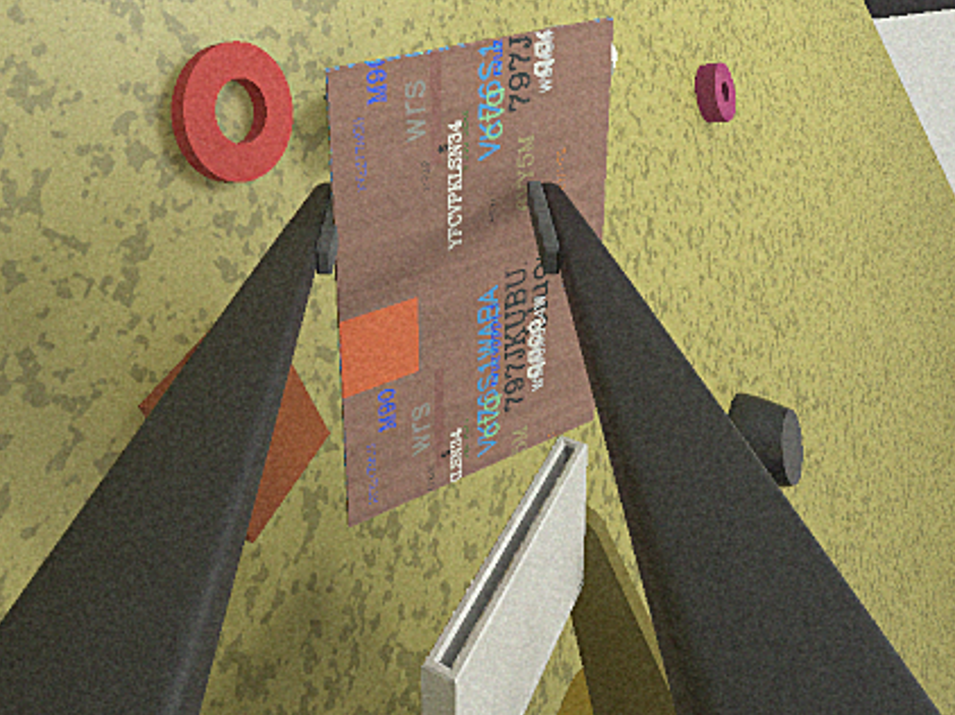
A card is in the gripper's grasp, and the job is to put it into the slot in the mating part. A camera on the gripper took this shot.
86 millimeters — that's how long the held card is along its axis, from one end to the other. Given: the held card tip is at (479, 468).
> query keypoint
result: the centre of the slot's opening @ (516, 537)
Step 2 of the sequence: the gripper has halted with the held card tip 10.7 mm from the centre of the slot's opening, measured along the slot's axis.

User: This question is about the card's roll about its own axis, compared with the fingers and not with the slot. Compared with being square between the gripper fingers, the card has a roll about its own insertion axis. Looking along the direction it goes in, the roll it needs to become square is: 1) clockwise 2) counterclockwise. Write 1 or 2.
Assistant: 1

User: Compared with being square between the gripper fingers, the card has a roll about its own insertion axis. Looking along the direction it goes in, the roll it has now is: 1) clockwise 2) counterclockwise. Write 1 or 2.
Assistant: 2

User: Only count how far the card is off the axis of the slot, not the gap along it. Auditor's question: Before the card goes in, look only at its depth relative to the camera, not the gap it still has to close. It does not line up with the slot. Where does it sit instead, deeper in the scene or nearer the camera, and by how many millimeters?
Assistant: Deeper in the scene, 4.8 mm

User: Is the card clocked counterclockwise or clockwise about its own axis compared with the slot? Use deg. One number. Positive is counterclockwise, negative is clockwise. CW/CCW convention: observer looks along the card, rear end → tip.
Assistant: -32.2

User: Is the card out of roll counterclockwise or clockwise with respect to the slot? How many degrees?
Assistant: 32.2° clockwise

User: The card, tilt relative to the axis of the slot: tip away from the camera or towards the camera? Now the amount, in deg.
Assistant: 2.3° away

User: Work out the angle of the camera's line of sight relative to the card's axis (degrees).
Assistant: 46.0

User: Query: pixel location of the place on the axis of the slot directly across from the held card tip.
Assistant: (516, 490)

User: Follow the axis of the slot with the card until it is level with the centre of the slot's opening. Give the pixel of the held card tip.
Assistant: (479, 515)
